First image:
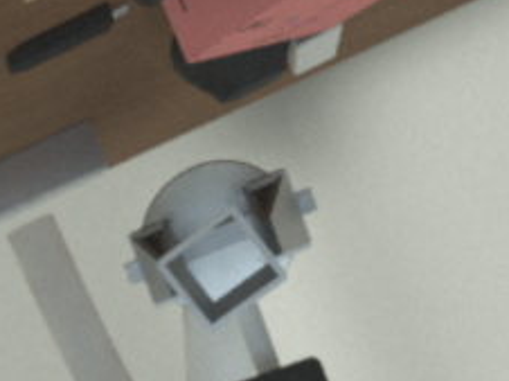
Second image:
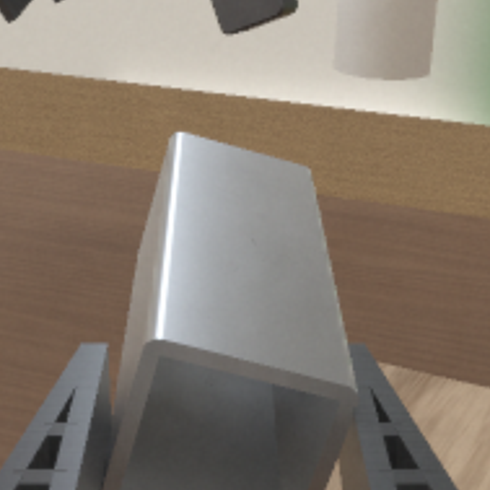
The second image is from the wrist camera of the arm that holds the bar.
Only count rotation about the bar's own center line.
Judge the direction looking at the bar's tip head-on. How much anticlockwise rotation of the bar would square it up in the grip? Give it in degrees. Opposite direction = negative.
-16

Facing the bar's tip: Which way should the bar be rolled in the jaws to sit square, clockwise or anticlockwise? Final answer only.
Clockwise
